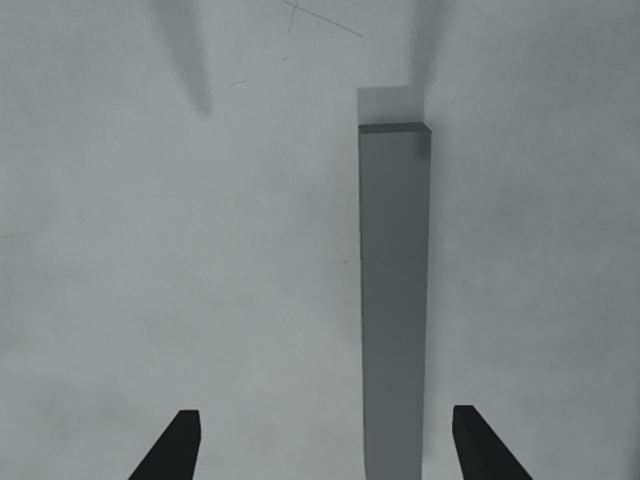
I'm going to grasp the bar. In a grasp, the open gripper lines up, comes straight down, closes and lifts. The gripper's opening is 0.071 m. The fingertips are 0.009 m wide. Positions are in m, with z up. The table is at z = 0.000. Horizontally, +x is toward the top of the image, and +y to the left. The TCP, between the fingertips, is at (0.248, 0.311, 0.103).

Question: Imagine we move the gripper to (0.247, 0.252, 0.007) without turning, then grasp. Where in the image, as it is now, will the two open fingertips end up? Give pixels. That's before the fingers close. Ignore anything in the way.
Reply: (377, 278) and (539, 275)

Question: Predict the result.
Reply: A finger hits the bar on the way in.

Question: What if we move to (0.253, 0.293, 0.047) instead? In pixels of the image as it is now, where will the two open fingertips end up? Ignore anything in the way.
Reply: (277, 310) and (469, 307)

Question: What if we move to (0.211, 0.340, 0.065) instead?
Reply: (151, 435) and (343, 432)
